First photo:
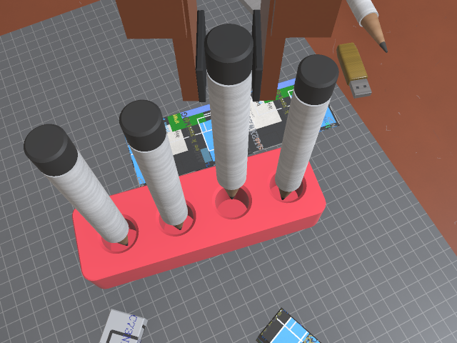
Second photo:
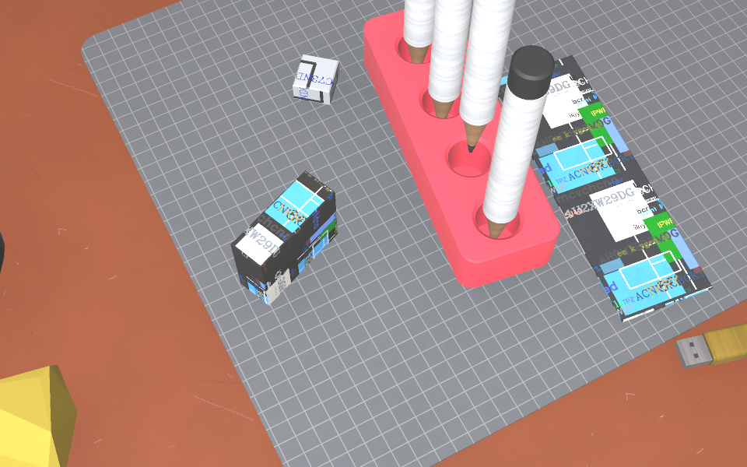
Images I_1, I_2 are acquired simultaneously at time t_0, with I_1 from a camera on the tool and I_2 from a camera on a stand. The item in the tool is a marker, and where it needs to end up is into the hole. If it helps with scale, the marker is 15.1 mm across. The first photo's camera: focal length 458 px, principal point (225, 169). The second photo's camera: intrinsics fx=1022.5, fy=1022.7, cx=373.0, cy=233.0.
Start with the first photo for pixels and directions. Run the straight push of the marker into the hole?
Yes. It's lined up and straight, so slide it straight in.
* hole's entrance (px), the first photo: (232, 200)
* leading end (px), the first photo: (231, 198)
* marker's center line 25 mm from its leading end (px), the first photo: (231, 181)
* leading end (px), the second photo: (470, 151)
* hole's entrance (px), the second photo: (470, 155)
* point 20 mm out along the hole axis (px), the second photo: (473, 131)
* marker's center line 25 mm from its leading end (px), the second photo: (475, 119)
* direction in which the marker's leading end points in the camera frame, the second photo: [0.00, 0.48, 0.88]
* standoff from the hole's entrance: 3.4 mm
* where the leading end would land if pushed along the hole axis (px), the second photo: (469, 155)
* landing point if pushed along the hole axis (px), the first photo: (232, 200)
